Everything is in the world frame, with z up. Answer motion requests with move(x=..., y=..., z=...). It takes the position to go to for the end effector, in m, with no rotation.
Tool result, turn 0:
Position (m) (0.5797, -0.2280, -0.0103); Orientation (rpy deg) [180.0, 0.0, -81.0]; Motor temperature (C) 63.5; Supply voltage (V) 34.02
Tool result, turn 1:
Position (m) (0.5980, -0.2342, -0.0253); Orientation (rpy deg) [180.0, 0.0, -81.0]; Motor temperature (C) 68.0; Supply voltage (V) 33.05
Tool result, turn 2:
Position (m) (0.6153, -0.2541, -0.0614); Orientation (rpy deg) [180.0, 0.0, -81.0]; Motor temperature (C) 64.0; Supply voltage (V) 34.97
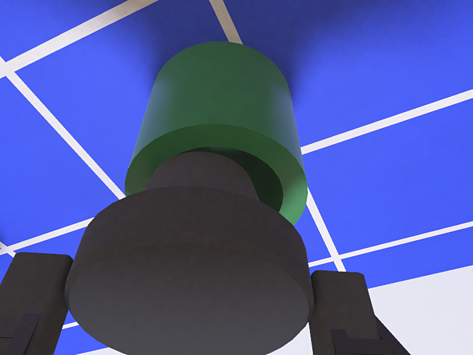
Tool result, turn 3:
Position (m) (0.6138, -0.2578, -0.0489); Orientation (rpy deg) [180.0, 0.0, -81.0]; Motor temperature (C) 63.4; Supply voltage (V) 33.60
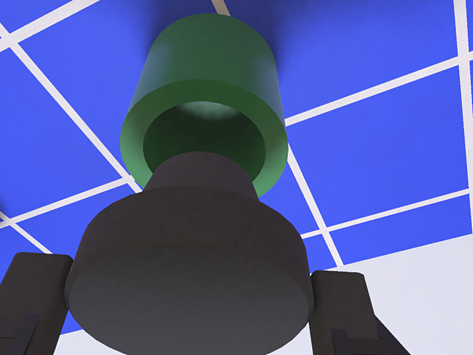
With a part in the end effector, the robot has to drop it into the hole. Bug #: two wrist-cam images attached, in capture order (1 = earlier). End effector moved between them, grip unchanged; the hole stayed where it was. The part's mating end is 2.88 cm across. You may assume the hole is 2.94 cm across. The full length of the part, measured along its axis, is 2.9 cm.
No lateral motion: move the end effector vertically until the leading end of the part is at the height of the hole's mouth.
move(x=0.6138, y=-0.2578, z=-0.0616)

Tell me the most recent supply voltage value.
33.60 V

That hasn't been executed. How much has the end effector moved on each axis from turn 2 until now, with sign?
(-0.0015, -0.0037, 0.0125)

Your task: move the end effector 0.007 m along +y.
move(x=0.6138, y=-0.2508, z=-0.0489)
